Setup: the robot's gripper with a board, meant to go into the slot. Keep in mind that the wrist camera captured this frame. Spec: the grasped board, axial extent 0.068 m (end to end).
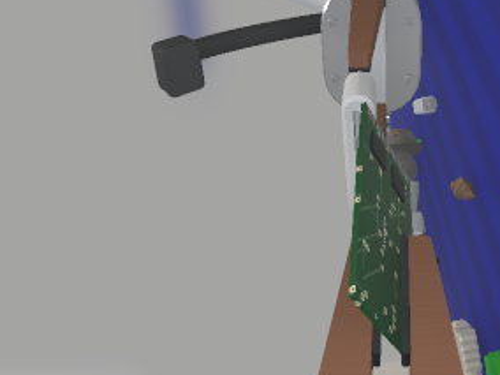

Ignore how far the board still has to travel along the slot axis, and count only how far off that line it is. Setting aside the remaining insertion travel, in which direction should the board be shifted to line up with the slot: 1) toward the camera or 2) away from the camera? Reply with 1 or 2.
2

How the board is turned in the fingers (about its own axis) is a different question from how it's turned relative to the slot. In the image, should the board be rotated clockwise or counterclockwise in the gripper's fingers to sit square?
clockwise

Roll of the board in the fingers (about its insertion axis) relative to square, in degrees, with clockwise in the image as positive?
-24°

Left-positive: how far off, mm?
-9.0 mm

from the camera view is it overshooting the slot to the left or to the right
to the right

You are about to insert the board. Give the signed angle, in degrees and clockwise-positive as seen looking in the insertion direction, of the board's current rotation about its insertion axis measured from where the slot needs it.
-24°
